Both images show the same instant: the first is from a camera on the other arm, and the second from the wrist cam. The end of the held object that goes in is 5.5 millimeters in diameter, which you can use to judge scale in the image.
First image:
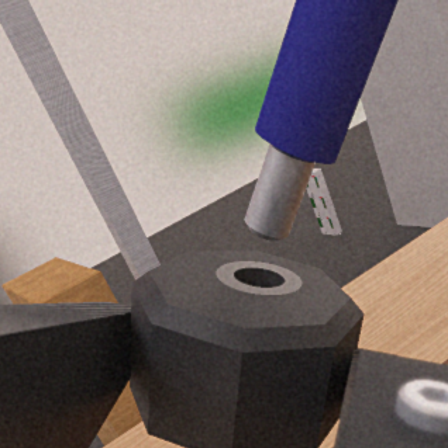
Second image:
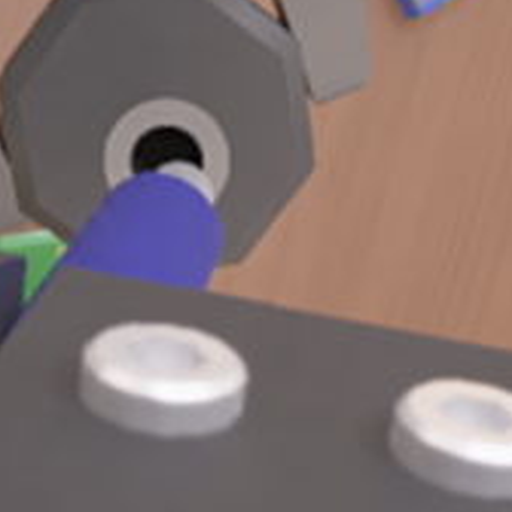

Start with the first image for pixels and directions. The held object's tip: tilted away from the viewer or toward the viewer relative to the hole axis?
away
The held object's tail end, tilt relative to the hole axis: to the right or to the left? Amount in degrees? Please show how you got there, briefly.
Tip at (264, 232)
20 mm back along its center line: (325, 62)
If it were straight, that would be at (285, 49)
The difference has a component of 40.2 px to the right
At about 9.62 px/mm, that's 40.2 / 9.62 = 4.2 mm
Its tail end leans asin(4.2 / 20) = 12° that way, so its tip points to the left
Final answer: right, 12°
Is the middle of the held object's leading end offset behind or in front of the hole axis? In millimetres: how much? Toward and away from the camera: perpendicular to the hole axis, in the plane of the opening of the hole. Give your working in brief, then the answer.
Tip at (264, 232), hole at (259, 277)
Gap along the axis ≈ 5.0 mm
Pushed straight in, it lands at (260, 272)
Its miss has a component of 5.8 px away from the viewer
Scale that way ≈ 3.05 px/mm
Offset = 5.8 / 3.05 = 1.9 mm
Final answer: behind, 1.9 mm
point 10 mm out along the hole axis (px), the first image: (268, 195)
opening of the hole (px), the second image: (167, 161)
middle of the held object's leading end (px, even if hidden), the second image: (181, 193)
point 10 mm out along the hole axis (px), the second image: (171, 187)
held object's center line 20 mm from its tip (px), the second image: (134, 275)
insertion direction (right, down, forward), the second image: [-0.12, -0.33, 0.93]
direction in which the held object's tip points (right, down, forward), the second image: [0.09, -0.39, 0.92]
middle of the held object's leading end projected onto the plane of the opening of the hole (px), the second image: (178, 180)
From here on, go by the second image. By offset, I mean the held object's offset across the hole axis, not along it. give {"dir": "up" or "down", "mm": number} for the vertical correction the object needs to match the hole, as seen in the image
{"dir": "up", "mm": 1.7}
